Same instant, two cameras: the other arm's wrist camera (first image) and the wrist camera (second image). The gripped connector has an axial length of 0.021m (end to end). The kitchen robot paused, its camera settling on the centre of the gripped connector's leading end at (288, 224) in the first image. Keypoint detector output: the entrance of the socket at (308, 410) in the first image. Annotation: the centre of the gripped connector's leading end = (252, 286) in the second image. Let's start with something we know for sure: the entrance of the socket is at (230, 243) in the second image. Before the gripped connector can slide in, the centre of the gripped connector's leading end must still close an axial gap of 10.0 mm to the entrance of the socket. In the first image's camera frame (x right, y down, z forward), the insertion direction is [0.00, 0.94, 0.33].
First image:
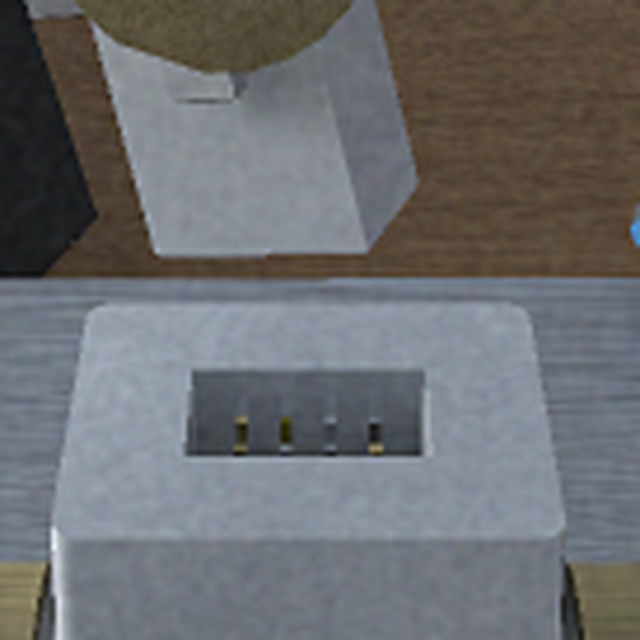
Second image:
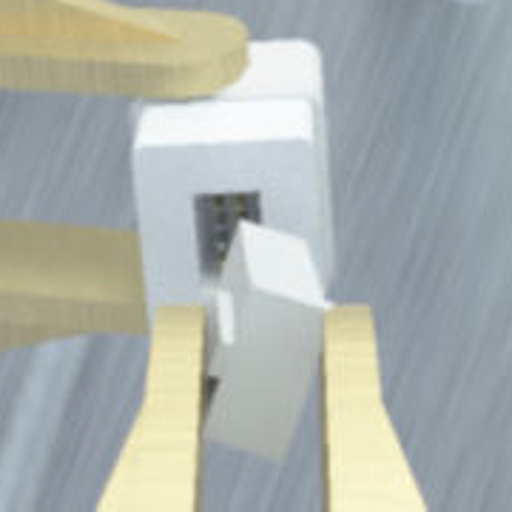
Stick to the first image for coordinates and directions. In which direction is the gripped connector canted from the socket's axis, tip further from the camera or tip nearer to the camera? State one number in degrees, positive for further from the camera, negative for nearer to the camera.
-6.3

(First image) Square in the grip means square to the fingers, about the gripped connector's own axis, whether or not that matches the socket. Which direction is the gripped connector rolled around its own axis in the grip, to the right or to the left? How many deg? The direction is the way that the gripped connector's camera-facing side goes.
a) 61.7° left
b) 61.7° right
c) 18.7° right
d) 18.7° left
d

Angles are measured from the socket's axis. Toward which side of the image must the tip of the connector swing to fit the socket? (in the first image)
Left

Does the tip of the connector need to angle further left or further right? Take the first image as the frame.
Further left

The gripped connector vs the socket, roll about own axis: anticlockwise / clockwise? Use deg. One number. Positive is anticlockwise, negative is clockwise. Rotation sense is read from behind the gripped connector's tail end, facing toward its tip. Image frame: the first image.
-23.6

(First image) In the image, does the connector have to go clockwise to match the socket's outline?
No.

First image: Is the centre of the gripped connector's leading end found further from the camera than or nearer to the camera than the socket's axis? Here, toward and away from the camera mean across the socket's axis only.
Further

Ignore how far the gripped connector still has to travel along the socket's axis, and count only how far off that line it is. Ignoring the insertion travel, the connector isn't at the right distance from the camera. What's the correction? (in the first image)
Bring it closer to the camera.
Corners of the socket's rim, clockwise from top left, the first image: (192, 368), (424, 368), (432, 455), (184, 455)
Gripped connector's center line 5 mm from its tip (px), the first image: (267, 140)
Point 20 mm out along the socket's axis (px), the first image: (308, 84)
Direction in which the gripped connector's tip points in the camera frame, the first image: [0.23, 0.95, 0.22]
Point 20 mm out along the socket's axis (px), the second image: (222, 357)
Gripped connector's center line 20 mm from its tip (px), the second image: (266, 368)
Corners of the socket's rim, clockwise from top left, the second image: (192, 194), (259, 190), (267, 291), (201, 294)
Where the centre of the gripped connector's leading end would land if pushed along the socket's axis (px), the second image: (255, 234)
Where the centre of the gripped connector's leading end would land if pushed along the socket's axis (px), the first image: (289, 378)

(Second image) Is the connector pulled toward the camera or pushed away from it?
pulled

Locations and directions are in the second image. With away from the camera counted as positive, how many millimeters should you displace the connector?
1.4 mm

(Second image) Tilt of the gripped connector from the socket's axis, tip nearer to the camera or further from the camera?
Further

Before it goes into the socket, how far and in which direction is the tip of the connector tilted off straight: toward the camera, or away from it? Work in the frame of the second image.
14.2° away from the camera
